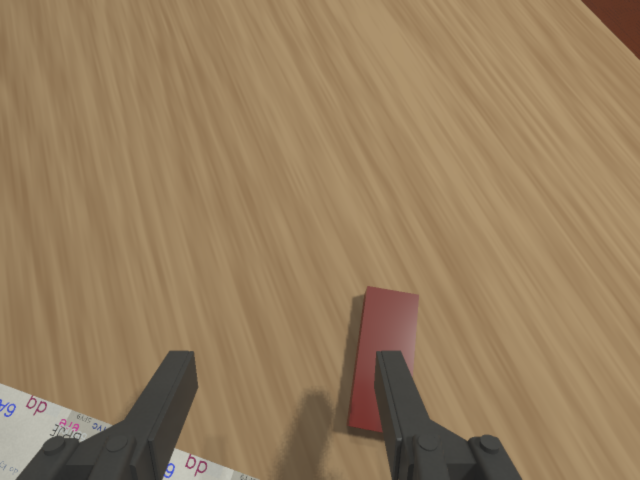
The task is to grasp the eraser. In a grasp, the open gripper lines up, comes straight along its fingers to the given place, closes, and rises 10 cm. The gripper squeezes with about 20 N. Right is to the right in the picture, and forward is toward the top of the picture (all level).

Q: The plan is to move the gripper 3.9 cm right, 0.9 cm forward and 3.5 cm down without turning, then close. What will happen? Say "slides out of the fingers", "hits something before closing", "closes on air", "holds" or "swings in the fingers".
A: holds
